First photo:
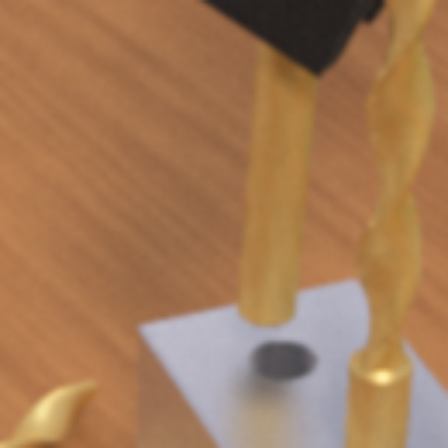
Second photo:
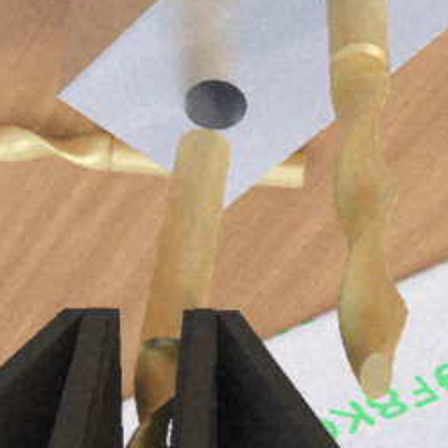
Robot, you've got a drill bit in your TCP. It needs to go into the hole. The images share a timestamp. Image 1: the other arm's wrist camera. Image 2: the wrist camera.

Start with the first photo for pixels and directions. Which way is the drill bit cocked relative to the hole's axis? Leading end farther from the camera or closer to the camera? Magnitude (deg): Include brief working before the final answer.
If it were straight, the drill bit would be seen about 56° from end-on
It's seen about 61° from end-on
Its back end leans 61 - 56 = 5° farther from the camera, so its leading end points closer to the camera
Answer: Closer, 5°

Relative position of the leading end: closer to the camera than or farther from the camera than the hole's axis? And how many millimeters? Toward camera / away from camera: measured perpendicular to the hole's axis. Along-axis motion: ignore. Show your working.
The first photo: leading end at (265, 316), hole at (282, 360)
The second photo: leading end at (204, 146), hole at (215, 105)
Let g be the gap along the axis, d the offset away from the first photo's camera, and s the offset to the right in the first photo
s ≈ -1.5 mm
In the first photo it looks 3.5 mm out along the axis: 0.82 g + 0.57 d = 3.5
In the second photo it looks -0.8 mm across the axis (right is positive): -0.9 d - 0.43 s = -0.8
Solving: g = 3.2 mm, d = 1.6 mm
Answer: Farther, 1.6 mm

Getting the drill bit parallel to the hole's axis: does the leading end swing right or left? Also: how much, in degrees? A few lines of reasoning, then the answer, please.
Leading end at (265, 316)
20 mm back along its center line: (285, 89)
If it were straight, that would be at (274, 98)
The difference has a component of 9.9 px right
At about 12.94 px/mm, that's 9.9 / 12.94 = 0.8 mm
Its back end leans asin(0.8 / 20) = 2° that way, so its leading end points left
Answer: Right, 2°
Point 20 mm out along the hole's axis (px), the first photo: (292, 146)
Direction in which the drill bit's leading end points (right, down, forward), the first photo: [-0.04, 0.80, 0.60]
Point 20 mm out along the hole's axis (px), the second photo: (209, 264)
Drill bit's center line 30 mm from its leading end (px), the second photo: (159, 401)
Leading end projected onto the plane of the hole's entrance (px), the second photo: (205, 123)
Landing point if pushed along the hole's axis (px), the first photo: (264, 348)

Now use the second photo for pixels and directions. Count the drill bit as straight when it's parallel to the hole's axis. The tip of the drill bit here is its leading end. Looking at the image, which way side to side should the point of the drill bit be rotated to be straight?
Left

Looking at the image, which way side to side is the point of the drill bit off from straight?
Right

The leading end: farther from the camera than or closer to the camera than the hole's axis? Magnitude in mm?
Farther, 2.1 mm
